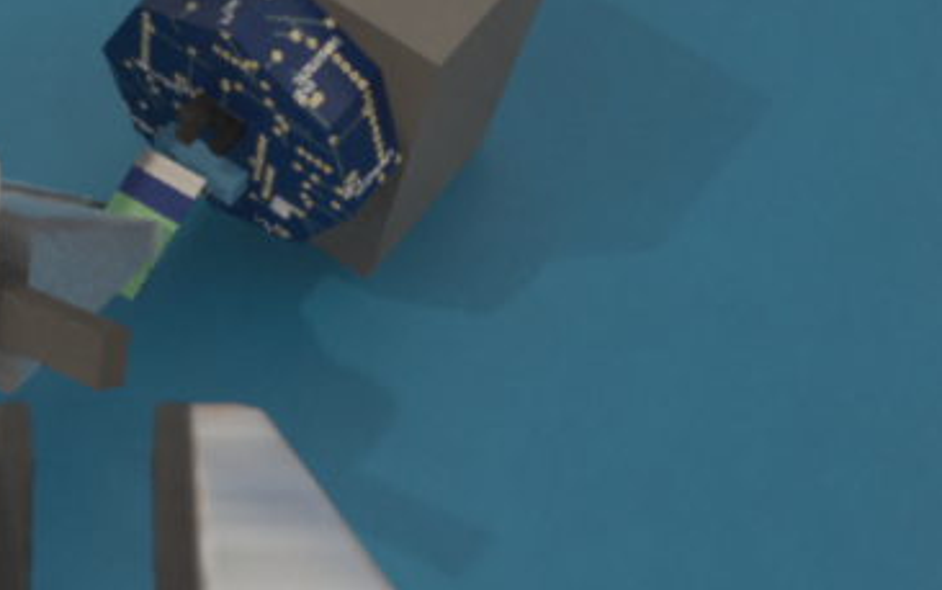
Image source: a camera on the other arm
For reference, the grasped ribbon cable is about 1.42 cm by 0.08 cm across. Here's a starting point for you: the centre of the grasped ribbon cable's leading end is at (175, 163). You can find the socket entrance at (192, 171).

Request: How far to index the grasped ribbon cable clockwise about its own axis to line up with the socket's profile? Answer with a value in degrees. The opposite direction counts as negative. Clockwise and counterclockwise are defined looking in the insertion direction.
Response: 2
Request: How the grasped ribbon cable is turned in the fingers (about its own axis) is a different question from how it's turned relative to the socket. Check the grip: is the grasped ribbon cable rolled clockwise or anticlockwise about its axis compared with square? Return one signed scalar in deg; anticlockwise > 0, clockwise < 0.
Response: -26
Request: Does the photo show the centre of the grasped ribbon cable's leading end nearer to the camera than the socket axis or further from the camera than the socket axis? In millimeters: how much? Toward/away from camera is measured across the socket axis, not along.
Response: 4 mm nearer
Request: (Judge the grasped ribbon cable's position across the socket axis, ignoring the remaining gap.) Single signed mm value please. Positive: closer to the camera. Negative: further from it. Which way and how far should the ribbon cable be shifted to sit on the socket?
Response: -4
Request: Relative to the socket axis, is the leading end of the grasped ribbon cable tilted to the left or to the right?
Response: Left
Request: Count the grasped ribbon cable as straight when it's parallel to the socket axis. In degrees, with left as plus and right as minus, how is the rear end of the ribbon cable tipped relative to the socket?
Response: -11°
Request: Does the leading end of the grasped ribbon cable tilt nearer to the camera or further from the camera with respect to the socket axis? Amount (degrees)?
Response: 16 degrees nearer
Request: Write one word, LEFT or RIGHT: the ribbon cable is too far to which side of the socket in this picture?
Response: LEFT
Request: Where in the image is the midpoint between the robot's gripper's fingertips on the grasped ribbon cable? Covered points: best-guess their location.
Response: (129, 225)
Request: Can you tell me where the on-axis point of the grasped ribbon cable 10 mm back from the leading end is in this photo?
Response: (147, 207)
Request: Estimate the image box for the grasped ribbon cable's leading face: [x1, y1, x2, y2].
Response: [144, 146, 206, 181]
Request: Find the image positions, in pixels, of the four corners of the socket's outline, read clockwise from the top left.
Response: (162, 148), (223, 190), (222, 195), (162, 153)
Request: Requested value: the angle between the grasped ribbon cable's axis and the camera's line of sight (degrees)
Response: 81
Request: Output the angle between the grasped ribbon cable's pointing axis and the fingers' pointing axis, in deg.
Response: 58
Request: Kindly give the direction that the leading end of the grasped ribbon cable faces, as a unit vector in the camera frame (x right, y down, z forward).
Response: [0.53, -0.84, 0.04]
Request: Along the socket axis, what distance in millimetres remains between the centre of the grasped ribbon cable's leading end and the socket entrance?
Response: 3 mm
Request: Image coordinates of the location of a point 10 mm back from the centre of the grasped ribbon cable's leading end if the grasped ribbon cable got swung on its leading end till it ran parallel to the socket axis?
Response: (142, 199)
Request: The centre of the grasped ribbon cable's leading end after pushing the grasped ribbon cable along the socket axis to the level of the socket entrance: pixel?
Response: (185, 152)
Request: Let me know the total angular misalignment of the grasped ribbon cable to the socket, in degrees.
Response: 19
